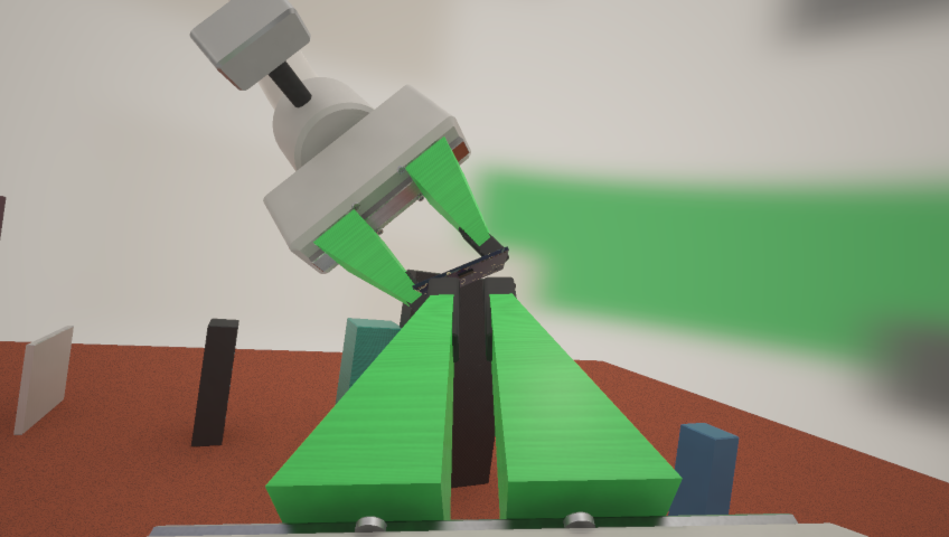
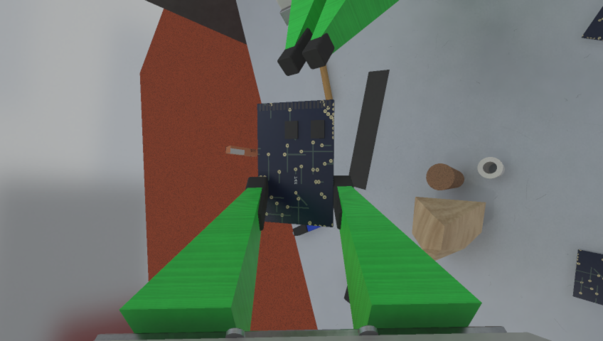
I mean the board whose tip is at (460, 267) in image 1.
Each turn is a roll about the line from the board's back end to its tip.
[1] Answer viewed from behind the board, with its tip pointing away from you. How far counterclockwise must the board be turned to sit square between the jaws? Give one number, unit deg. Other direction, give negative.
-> -18

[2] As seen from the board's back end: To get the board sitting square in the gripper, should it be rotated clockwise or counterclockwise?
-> Clockwise
